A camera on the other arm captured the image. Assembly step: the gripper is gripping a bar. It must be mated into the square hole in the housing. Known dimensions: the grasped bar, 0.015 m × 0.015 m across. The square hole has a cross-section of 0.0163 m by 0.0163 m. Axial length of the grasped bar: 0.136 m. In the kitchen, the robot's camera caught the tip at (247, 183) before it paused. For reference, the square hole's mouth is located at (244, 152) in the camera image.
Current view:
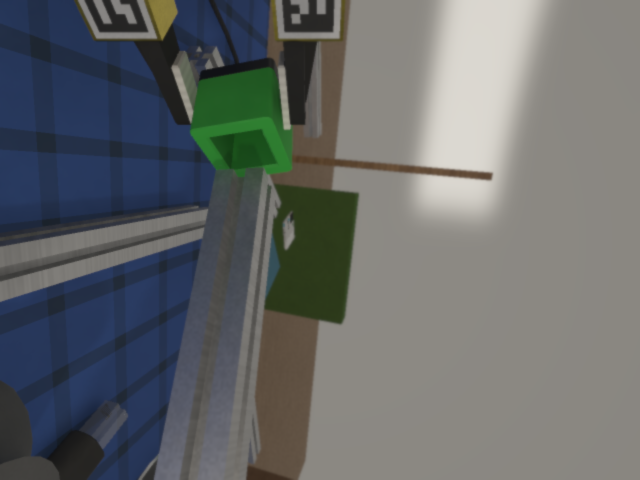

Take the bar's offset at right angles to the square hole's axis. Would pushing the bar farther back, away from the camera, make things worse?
Yes

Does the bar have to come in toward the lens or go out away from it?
in

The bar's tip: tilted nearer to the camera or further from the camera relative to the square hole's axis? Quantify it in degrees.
Nearer, 1.3 degrees

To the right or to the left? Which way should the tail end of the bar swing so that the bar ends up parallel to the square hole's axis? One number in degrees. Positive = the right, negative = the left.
3.5

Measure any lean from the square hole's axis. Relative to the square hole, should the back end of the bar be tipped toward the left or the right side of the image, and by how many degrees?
Toward the right side, 3.5 degrees

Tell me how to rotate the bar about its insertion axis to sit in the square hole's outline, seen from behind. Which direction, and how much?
Counterclockwise, 3.0 degrees

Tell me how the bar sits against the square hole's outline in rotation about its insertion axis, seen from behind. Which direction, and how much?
Clockwise, 3.0 degrees

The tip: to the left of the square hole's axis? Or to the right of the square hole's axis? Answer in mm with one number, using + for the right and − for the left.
1.6

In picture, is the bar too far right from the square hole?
Yes

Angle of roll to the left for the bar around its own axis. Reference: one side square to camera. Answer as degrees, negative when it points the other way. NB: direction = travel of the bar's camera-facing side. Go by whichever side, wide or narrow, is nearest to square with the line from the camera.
22.7

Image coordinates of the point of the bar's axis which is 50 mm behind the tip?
(223, 342)

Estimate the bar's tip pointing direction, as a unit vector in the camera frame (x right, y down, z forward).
[0.03, -0.90, 0.44]

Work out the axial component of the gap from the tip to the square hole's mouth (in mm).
8.1 mm

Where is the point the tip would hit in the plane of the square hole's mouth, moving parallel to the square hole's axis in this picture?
(248, 162)

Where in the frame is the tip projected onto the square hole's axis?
(242, 173)
